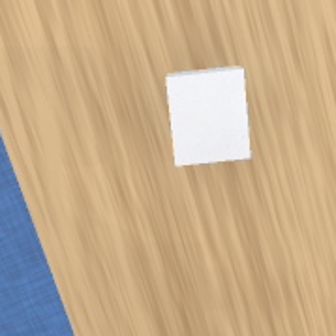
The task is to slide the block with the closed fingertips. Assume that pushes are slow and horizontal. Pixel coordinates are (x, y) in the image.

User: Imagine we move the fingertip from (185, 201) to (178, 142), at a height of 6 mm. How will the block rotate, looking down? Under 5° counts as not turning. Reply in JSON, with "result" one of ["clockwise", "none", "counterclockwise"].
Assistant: {"result": "clockwise"}
